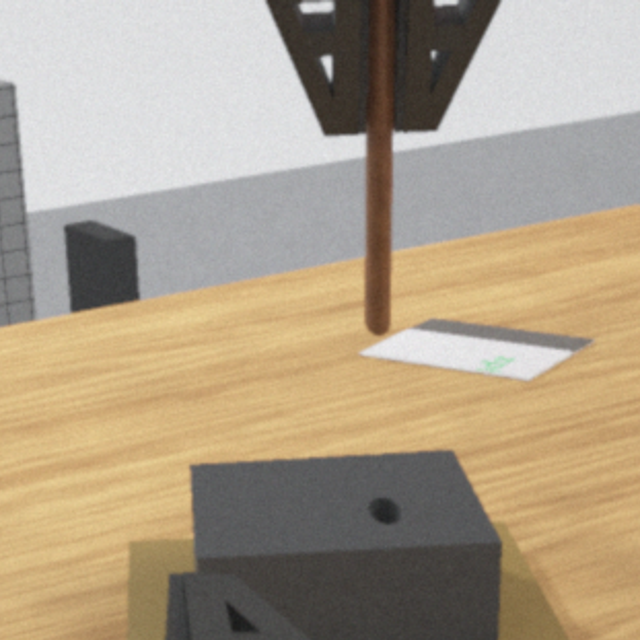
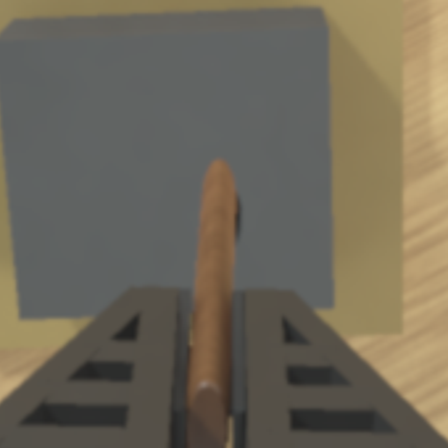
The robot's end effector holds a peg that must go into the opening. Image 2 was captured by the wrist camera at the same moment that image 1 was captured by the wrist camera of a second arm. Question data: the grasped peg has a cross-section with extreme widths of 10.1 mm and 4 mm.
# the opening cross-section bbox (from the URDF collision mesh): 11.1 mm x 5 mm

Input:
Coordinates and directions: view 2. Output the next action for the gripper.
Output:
Swing the peg's rear end 7° towards the camera, pivoting on its leading end. Turn it 4° counterclockwise, as seen from its rear end. Shift the peg 0.08 cm right and 1.05 cm away from the camera. Then slide it straight in.
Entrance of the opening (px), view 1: (385, 510)
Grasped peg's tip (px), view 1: (377, 324)
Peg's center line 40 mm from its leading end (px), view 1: (380, 66)
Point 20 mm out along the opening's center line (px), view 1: (385, 390)
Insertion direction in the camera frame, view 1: [0.07, 0.91, 0.40]
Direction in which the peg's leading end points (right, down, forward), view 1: [0.09, 0.85, 0.52]
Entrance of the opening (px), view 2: (223, 216)
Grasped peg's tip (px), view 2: (218, 197)
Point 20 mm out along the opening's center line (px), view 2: (222, 261)
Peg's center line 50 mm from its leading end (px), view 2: (207, 419)
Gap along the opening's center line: 2.75 cm
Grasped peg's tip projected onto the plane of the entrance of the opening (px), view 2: (222, 142)
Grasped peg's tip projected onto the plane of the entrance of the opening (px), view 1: (377, 486)

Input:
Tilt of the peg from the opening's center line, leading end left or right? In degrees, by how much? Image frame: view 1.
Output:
0°

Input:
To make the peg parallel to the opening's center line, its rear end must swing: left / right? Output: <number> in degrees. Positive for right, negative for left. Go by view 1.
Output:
0
